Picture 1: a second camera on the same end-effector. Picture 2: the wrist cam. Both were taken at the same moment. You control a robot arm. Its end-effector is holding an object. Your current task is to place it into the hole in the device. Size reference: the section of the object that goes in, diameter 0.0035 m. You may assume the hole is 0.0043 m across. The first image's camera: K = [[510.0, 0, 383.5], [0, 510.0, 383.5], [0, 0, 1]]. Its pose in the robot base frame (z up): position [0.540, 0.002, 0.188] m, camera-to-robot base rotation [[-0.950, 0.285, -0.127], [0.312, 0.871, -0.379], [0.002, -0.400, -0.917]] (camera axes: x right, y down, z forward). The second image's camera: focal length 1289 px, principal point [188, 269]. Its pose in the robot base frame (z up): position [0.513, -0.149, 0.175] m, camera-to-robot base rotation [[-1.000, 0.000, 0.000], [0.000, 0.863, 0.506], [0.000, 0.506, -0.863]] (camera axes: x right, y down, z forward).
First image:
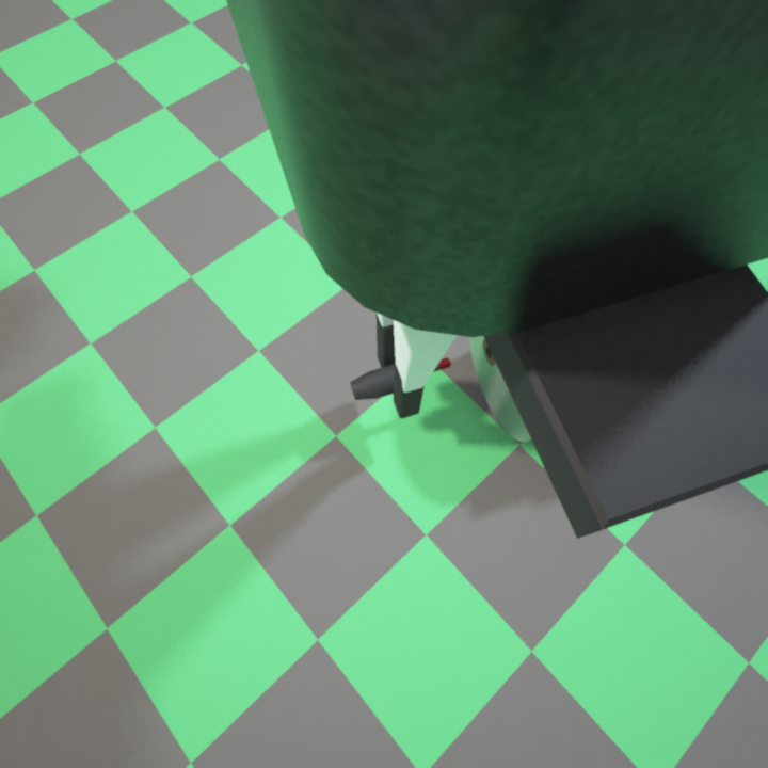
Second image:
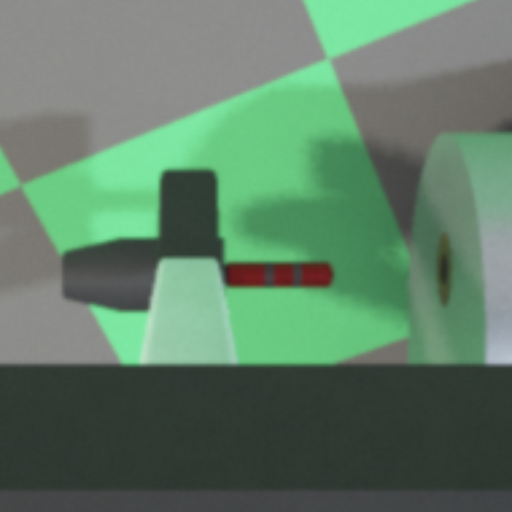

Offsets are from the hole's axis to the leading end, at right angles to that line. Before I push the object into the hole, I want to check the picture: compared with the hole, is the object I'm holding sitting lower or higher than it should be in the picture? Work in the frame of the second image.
lower
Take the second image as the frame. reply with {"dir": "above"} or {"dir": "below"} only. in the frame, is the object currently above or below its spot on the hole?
{"dir": "below"}
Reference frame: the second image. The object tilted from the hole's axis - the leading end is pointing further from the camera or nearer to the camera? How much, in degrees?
0°
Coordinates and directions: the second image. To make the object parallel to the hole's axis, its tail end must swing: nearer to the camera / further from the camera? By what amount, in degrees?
0°
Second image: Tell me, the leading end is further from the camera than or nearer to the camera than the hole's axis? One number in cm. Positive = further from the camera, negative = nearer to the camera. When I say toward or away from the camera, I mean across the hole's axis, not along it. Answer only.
-0.13
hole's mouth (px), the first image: [488, 352]
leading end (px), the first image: [449, 361]
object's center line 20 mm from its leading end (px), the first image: [394, 378]
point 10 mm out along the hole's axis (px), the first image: [462, 360]
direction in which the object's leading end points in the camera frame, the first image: [0.95, -0.29, 0.13]
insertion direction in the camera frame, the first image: [0.95, -0.29, 0.13]
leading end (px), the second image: [332, 274]
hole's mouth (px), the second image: [444, 269]
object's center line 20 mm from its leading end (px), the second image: [177, 274]
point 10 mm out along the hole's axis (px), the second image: [367, 269]
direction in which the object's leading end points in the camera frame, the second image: [1.00, 0.00, 0.00]
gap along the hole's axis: 1.47 cm
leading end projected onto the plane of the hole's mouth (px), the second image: [446, 274]
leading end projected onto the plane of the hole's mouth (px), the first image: [489, 350]
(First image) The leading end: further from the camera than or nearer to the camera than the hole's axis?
nearer
